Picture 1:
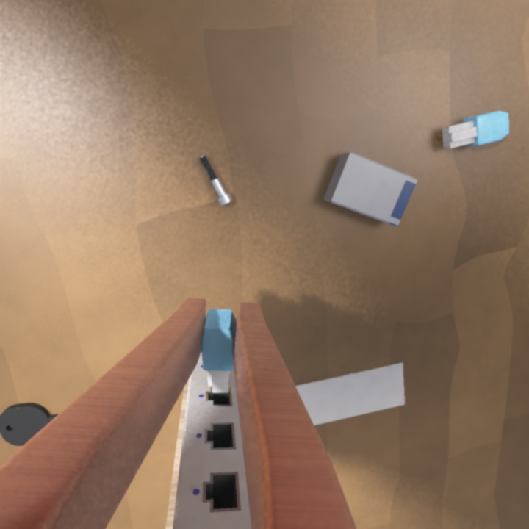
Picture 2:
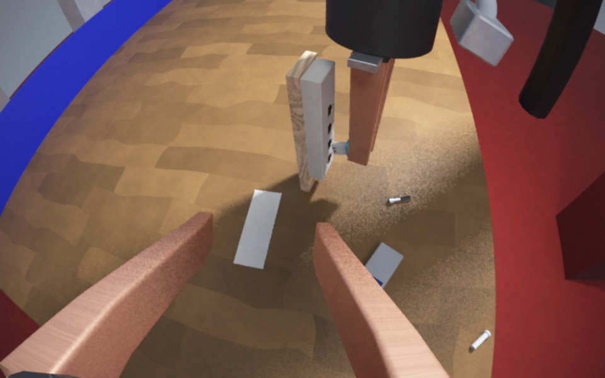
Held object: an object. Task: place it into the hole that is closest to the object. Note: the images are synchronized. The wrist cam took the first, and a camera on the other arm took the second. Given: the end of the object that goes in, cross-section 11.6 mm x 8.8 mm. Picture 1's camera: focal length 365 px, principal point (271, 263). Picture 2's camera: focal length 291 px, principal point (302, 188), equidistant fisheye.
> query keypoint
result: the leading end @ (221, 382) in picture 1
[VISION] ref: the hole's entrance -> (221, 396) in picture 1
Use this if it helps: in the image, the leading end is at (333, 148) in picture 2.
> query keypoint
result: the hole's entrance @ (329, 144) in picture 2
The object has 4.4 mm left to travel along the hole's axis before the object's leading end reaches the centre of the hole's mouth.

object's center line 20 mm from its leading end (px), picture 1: (220, 348)
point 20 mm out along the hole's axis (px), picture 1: (224, 353)
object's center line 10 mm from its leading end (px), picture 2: (342, 148)
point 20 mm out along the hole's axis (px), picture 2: (348, 150)
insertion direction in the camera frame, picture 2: [-0.91, -0.32, 0.27]
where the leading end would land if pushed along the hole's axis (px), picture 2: (329, 146)
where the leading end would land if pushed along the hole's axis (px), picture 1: (221, 391)
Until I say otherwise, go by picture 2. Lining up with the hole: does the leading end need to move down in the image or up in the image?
up
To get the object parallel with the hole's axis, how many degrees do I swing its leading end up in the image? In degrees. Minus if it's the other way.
14
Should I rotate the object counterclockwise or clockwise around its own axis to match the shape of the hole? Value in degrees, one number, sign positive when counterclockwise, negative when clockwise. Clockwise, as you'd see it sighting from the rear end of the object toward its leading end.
7
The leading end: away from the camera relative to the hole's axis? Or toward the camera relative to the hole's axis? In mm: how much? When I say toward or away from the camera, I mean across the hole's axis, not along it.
3 mm away
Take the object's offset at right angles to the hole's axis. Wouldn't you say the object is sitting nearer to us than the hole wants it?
No
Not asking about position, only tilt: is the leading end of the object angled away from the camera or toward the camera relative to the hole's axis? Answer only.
away
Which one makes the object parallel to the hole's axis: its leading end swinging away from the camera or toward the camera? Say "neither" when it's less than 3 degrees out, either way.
toward
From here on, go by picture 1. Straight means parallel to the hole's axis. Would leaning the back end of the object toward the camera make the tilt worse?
Yes
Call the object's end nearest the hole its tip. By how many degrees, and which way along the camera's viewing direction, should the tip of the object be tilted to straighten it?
16° toward the camera
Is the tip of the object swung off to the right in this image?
Yes.
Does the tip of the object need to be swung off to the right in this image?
No.
